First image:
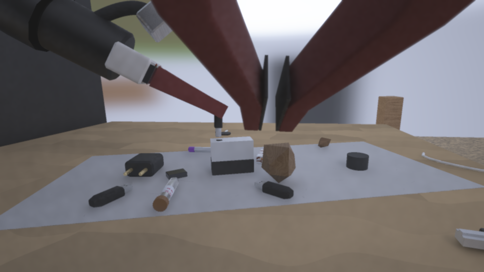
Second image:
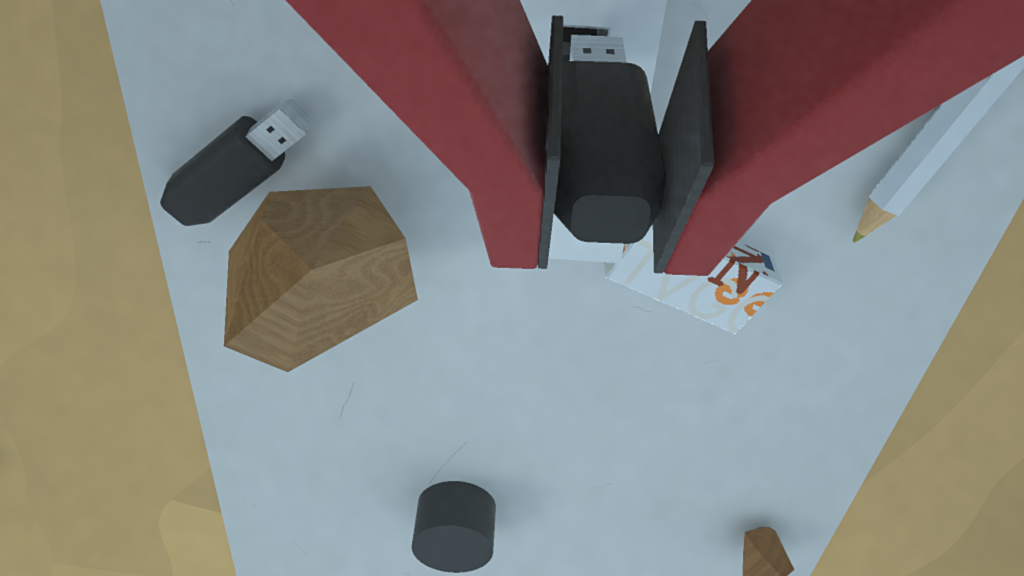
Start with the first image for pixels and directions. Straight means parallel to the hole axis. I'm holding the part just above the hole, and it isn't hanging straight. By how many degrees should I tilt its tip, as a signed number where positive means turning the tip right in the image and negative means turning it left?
2°

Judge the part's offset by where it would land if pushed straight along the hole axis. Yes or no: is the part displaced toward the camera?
No

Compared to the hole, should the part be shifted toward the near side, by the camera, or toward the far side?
Toward the near side, 2.2 mm.

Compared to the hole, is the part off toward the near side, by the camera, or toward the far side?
Toward the far side, 2.2 mm.

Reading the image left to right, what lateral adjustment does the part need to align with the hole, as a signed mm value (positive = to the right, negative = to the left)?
+1.4 mm

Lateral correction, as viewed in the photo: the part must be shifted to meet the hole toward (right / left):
Right
